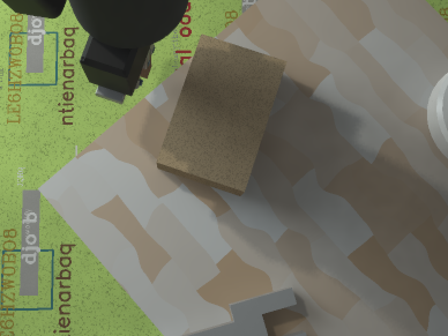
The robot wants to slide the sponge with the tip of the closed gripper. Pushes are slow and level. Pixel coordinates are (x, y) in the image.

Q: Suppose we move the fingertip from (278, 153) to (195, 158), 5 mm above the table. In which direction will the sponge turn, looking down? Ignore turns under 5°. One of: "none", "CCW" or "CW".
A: CW
